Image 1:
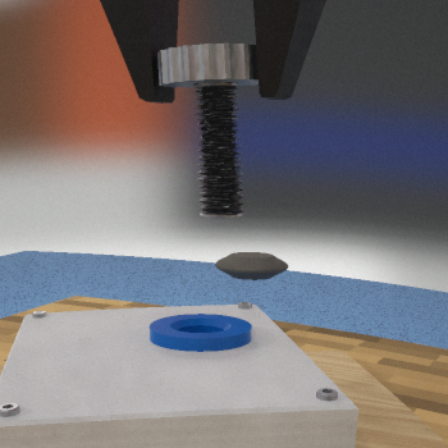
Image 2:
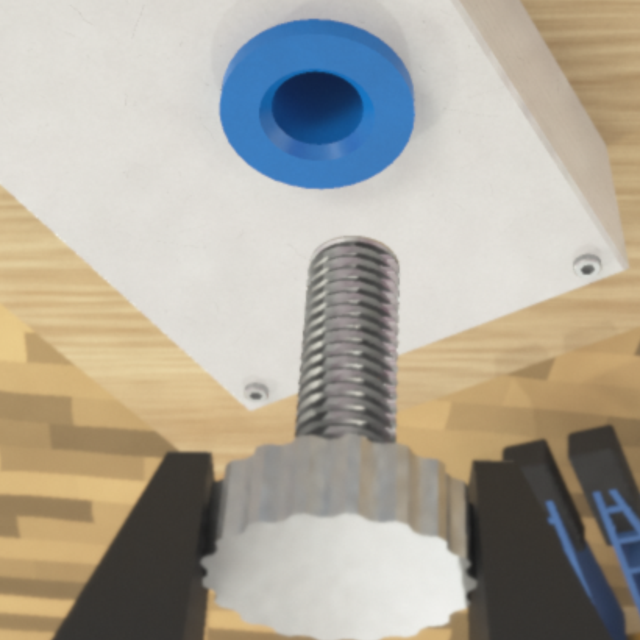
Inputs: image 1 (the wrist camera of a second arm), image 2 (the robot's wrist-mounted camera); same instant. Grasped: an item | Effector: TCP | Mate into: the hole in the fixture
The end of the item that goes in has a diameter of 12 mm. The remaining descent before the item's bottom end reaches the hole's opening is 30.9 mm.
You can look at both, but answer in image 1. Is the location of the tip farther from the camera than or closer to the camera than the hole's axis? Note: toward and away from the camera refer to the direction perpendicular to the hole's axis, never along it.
Closer
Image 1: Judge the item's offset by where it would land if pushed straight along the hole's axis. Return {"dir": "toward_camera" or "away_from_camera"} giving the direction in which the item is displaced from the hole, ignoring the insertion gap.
{"dir": "toward_camera"}
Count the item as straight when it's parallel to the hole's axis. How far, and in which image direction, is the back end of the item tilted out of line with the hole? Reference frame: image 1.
2° to the left
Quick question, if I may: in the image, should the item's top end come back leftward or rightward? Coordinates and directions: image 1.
It should come back 2° rightward.
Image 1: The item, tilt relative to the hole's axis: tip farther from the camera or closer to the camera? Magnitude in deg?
Farther, 2 degrees
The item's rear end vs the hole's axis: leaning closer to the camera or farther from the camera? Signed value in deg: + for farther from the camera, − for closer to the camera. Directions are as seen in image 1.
-2
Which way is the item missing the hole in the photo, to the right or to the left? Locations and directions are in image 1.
It's missing it to the right.
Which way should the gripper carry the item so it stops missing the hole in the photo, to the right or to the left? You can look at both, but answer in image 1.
It should carry it to the left.
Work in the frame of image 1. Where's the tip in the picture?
(221, 215)
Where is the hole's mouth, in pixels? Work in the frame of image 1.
(200, 325)
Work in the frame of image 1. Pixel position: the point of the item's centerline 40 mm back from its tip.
(214, 67)
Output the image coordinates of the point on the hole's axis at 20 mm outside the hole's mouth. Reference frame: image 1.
(200, 254)
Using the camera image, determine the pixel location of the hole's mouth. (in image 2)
(317, 116)
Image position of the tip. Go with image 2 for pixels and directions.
(354, 264)
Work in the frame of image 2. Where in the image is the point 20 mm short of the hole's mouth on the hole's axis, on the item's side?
(311, 210)
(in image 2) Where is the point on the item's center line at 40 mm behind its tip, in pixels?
(339, 543)
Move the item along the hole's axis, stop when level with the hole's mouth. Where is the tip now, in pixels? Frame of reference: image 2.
(358, 112)
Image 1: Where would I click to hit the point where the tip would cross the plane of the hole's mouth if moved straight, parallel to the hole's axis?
(221, 326)
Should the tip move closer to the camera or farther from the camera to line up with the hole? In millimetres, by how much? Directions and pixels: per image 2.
Farther, 1.0 mm
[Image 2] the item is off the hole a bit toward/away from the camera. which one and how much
toward, 1.0 mm
